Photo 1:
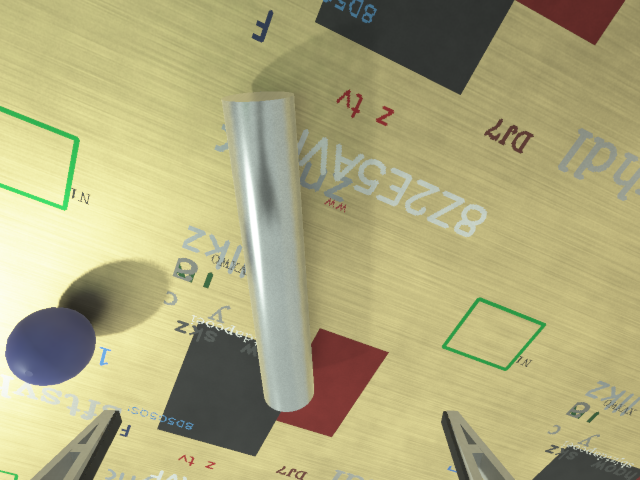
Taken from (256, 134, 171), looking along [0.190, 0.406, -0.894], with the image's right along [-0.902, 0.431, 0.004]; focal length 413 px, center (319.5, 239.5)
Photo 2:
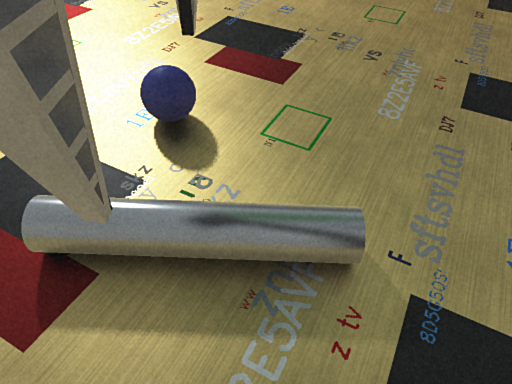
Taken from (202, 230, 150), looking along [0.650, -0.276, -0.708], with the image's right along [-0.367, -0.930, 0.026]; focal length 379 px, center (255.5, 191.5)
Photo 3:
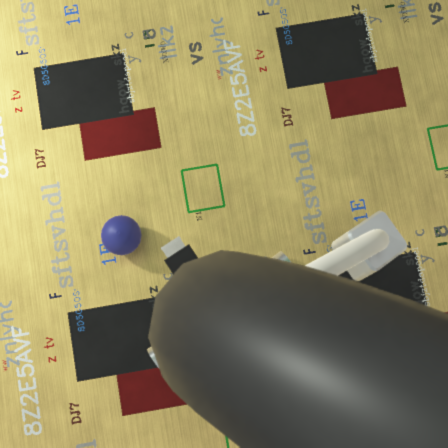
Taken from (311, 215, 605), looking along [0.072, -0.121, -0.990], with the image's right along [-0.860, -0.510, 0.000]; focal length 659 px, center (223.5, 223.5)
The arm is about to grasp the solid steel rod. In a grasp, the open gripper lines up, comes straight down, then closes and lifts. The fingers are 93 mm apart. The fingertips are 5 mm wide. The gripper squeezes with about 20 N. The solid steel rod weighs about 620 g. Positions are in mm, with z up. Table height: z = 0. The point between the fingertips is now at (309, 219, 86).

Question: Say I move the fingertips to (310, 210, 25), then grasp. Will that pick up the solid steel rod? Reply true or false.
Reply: false
